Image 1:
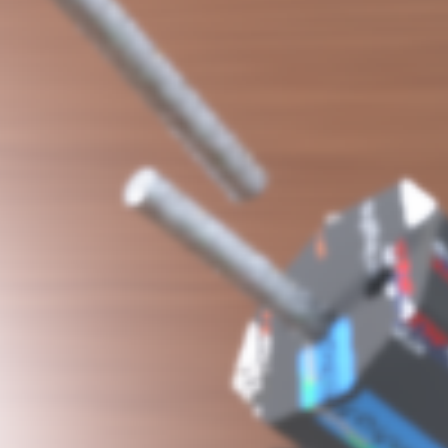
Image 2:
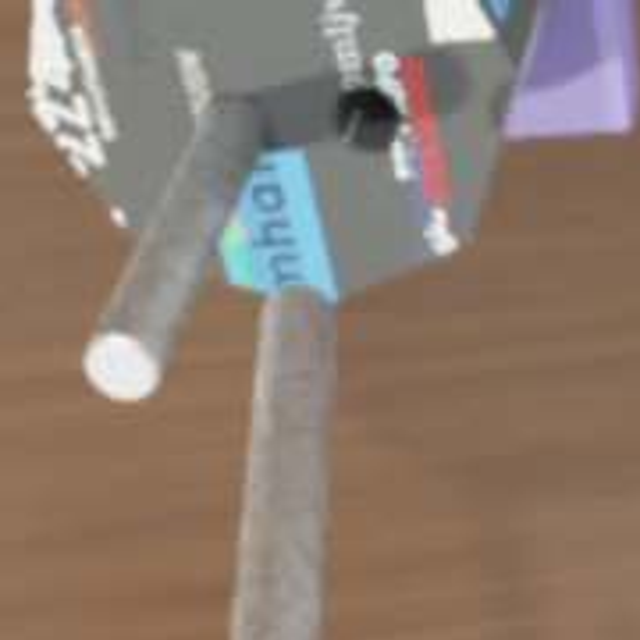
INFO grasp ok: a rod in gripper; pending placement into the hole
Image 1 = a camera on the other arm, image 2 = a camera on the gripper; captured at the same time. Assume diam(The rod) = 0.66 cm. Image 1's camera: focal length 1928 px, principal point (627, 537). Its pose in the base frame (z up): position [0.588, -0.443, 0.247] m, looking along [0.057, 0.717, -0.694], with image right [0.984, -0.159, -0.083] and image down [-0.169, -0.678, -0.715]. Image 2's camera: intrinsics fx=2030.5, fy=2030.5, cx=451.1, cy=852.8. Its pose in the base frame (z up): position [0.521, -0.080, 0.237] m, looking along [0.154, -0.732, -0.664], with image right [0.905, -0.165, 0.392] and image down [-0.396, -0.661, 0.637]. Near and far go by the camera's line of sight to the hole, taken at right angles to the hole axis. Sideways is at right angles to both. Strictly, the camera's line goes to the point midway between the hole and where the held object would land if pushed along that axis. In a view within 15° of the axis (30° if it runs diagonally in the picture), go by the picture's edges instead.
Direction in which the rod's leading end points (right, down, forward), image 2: [0.00, -0.78, 0.63]
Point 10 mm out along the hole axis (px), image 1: (335, 245)
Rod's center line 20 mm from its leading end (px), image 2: (288, 458)
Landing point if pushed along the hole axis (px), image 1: (376, 291)
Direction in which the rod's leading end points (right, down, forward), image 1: [0.47, 0.55, 0.70]
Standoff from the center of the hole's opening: 28 mm
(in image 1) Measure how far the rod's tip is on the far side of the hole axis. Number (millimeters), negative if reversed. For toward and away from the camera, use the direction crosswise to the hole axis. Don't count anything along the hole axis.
-2
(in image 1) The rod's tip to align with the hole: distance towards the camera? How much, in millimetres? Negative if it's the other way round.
-2
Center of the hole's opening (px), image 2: (368, 121)
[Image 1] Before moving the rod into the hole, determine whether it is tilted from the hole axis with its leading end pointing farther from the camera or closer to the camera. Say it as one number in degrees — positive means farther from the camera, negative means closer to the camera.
7
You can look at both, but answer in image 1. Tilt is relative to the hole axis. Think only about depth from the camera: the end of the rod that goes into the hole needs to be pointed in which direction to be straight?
Toward the camera
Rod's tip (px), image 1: (251, 188)
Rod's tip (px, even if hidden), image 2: (300, 311)
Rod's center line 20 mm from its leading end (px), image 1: (171, 98)
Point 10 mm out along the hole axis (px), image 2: (345, 176)
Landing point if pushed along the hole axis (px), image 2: (366, 145)
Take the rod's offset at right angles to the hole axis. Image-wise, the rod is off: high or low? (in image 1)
Low
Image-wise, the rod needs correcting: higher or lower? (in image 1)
Higher
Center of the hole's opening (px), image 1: (378, 280)
